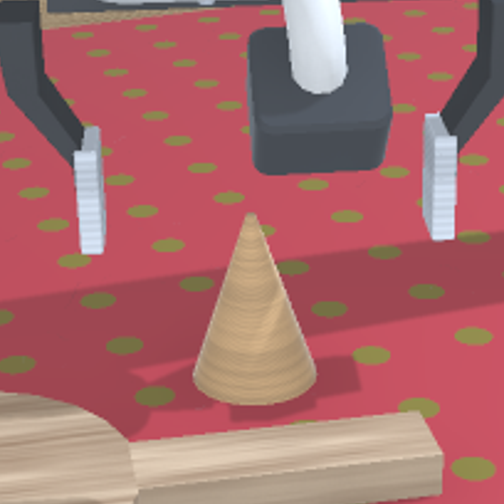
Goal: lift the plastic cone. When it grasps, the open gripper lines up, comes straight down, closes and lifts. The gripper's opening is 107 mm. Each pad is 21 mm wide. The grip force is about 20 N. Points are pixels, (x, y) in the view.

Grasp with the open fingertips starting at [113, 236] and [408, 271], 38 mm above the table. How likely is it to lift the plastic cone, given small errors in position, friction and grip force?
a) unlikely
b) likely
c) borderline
c
